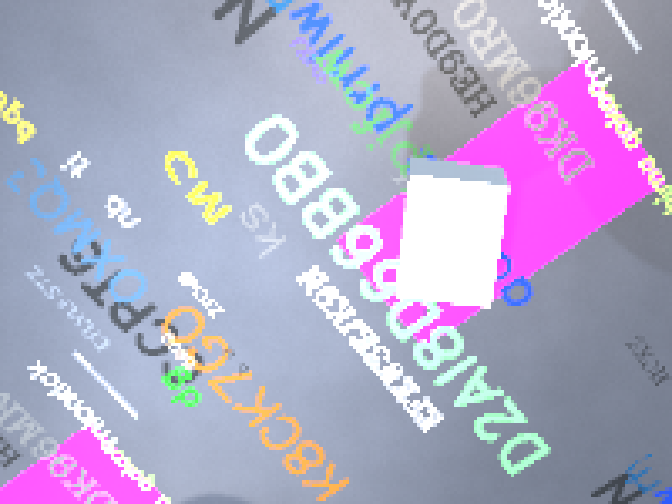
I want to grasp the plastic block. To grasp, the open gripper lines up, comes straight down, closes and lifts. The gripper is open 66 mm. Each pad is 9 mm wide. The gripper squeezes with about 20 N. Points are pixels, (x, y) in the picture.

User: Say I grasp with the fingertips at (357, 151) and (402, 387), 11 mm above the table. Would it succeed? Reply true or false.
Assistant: false
